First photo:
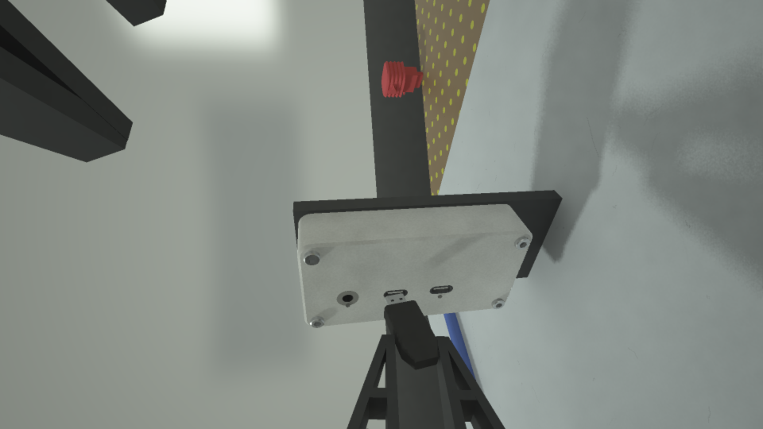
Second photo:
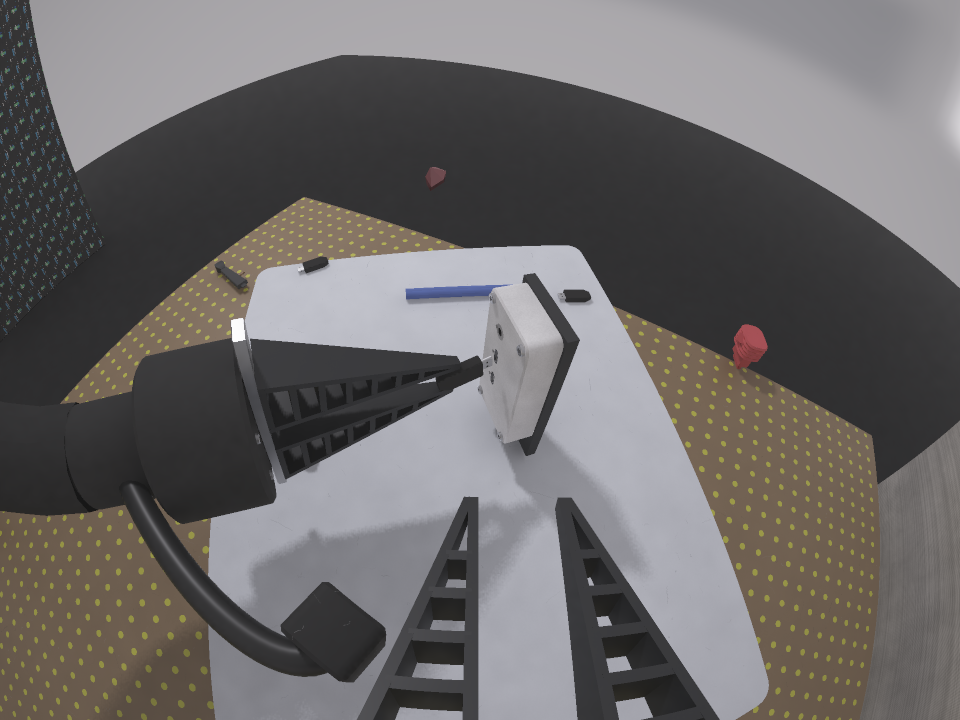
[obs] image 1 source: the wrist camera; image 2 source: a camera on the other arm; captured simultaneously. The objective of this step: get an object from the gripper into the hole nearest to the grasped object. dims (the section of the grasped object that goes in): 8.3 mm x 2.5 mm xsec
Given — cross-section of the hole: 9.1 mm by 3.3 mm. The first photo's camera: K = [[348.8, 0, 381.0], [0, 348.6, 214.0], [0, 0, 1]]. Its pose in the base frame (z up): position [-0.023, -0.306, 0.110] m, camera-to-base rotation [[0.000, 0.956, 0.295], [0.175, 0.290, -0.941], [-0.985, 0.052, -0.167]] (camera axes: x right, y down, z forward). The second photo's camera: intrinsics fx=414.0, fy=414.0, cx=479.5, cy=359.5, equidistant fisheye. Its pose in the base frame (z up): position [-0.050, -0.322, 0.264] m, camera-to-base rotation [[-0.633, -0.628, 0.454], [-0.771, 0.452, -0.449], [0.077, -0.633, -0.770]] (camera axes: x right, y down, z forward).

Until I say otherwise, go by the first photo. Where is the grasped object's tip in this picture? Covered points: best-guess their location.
(393, 296)
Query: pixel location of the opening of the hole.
(395, 293)
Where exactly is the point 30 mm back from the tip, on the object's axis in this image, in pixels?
(422, 354)
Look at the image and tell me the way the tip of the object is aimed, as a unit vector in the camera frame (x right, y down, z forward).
[-0.30, -0.47, 0.83]
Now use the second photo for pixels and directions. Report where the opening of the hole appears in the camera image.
(495, 356)
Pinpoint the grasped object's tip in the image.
(491, 360)
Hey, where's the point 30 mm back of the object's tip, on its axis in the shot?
(443, 381)
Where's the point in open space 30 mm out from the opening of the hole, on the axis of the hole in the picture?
(446, 367)
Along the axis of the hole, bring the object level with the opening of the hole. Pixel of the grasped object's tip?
(498, 358)
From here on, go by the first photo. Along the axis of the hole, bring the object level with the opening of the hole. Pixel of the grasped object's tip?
(391, 288)
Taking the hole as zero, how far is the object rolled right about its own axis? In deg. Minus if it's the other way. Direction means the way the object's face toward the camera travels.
+0.6
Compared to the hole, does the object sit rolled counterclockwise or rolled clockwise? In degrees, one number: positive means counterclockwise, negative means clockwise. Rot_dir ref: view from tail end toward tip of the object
-0.6
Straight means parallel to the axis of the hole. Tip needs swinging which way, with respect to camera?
Toward the camera.
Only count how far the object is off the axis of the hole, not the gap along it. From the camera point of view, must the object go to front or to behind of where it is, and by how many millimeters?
To behind, 3.9 mm
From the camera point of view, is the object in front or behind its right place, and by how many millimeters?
In front, 3.9 mm
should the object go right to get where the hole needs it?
yes
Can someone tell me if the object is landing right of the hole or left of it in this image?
It's landing left of it.
